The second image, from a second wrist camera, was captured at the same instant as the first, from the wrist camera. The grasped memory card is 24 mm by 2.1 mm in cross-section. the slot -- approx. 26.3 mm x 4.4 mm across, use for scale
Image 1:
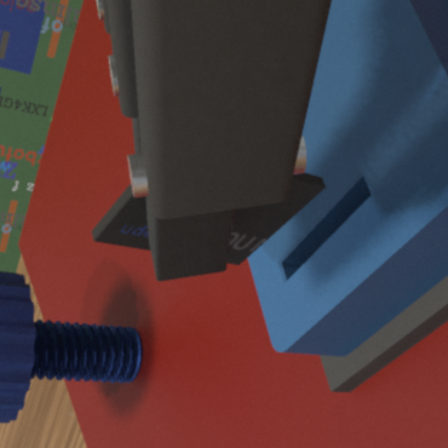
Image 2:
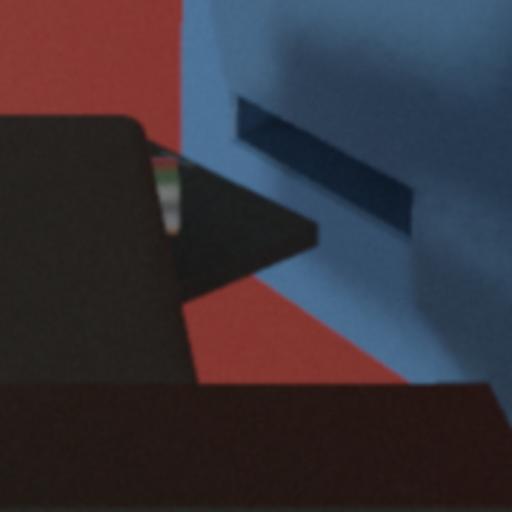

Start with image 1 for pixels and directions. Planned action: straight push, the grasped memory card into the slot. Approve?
Not yet. Tilt the grasped memory card's back end 8° to the far side, pivoting on its leading end. Then guide it straight in.
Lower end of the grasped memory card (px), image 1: [278, 224]
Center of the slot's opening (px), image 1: [320, 231]
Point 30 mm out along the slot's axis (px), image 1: [178, 206]
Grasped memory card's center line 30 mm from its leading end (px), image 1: [139, 193]
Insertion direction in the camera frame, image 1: [0.88, 0.06, 0.47]
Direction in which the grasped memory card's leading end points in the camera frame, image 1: [0.80, 0.06, 0.60]
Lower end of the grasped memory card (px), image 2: [224, 185]
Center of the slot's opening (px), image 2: [314, 162]
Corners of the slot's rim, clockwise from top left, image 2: [232, 95], [409, 190], [407, 239], [232, 138]
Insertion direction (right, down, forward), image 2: [0.90, -0.12, 0.43]
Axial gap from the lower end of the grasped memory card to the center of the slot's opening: 9.7 mm
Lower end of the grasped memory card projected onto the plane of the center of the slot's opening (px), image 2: [315, 165]
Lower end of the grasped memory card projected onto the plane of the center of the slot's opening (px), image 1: [321, 231]
